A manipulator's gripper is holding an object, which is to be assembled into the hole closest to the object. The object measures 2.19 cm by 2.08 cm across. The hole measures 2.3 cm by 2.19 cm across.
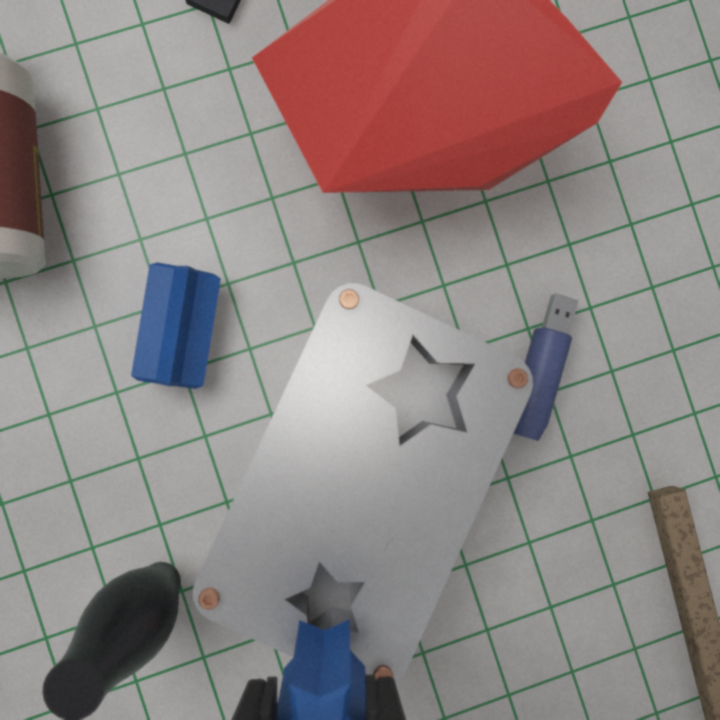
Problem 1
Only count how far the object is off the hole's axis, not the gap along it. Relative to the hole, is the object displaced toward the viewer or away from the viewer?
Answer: Away from the viewer

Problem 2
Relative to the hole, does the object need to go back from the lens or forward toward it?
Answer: Forward toward the lens, 11.2 mm.

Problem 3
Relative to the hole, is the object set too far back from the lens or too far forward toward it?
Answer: Too far back from the lens, 11.2 mm.

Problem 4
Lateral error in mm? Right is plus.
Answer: -0.7 mm

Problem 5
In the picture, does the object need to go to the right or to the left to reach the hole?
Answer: It needs to go to the right.

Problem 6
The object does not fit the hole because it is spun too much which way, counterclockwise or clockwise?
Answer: counterclockwise

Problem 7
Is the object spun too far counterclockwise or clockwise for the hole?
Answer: Counterclockwise

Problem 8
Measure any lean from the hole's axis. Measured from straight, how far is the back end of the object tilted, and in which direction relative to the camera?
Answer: 2°, away from the camera

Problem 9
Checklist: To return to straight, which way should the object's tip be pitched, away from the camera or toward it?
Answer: The tip should be pitched 2° away from the camera.
